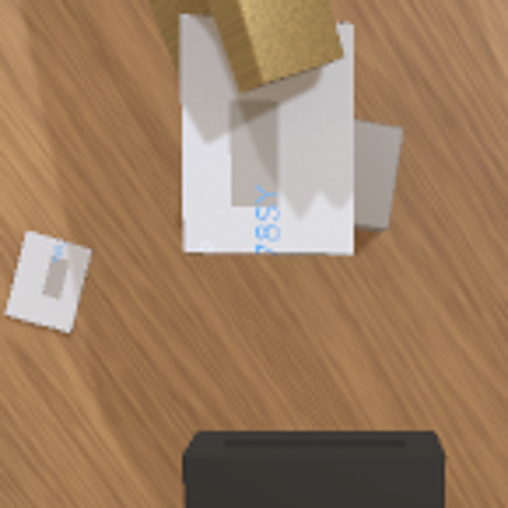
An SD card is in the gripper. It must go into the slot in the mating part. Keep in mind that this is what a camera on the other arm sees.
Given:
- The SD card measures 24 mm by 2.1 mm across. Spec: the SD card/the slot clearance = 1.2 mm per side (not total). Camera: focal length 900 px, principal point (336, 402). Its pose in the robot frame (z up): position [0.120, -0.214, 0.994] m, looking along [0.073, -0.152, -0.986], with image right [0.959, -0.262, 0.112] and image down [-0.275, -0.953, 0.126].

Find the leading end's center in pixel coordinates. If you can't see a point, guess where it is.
(269, 254)
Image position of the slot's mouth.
(315, 443)
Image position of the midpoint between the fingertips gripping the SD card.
(265, 86)
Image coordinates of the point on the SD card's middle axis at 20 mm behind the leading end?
(268, 109)
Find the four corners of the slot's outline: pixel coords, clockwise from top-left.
(226, 439), (404, 439), (406, 447), (223, 447)
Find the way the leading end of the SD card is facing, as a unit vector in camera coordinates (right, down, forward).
[0.00, 1.00, 0.09]
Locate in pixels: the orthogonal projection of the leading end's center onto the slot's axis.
(314, 255)
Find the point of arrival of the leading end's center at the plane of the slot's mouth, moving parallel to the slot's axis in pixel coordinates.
(272, 440)
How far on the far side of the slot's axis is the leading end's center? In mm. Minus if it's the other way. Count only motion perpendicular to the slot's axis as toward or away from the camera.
2.2
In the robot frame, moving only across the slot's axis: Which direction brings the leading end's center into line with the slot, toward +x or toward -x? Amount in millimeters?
+x, 5.9 mm
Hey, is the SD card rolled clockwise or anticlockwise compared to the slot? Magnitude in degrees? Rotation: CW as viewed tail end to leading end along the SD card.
Anticlockwise, 9.4°
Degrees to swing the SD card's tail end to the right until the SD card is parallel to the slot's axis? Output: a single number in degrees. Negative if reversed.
-0.4
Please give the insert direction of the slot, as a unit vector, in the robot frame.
[-0.25, -0.96, -0.09]
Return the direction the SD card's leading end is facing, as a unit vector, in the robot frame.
[-0.27, -0.96, 0.03]
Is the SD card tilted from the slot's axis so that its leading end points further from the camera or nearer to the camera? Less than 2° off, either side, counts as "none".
Nearer
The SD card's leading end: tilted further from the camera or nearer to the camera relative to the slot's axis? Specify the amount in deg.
Nearer, 7.0°
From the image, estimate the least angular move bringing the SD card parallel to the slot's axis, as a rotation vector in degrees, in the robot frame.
[7, -2, 1]
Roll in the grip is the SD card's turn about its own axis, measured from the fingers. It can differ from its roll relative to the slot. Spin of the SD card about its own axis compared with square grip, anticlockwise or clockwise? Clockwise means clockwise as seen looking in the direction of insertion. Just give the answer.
Clockwise
